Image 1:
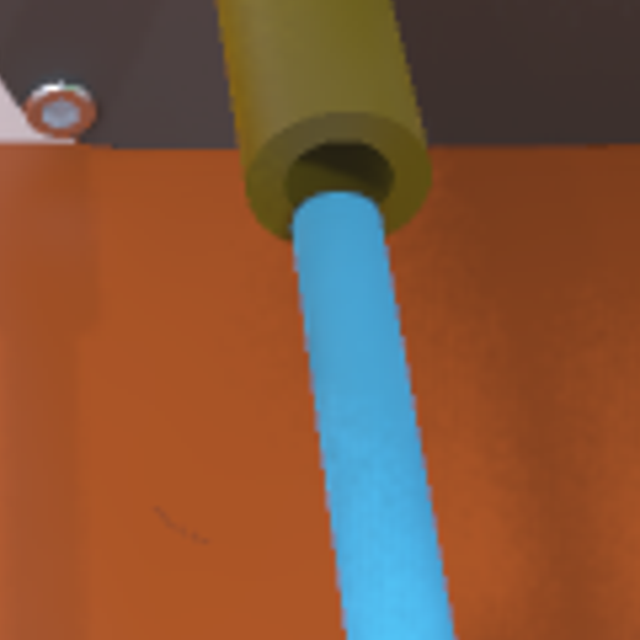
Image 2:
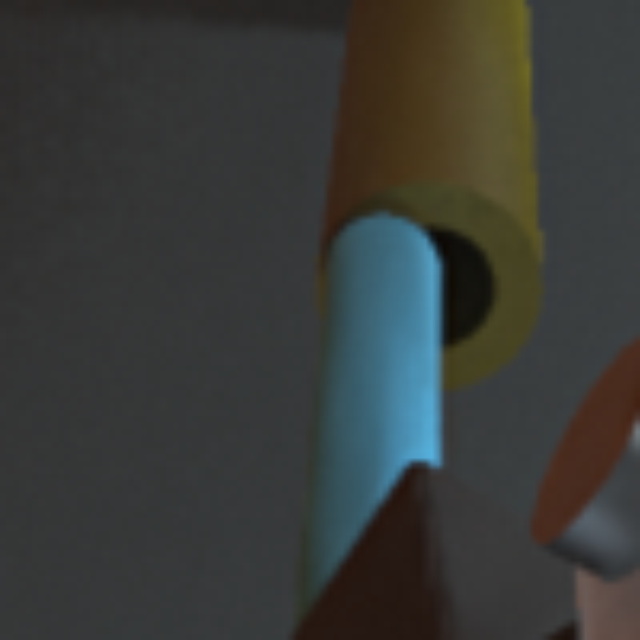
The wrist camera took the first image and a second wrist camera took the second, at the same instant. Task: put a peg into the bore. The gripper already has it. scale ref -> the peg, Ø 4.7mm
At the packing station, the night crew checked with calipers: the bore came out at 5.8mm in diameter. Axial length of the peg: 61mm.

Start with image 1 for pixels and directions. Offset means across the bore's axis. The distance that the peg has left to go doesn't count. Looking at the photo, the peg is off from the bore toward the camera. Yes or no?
No
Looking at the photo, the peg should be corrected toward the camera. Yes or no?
Yes
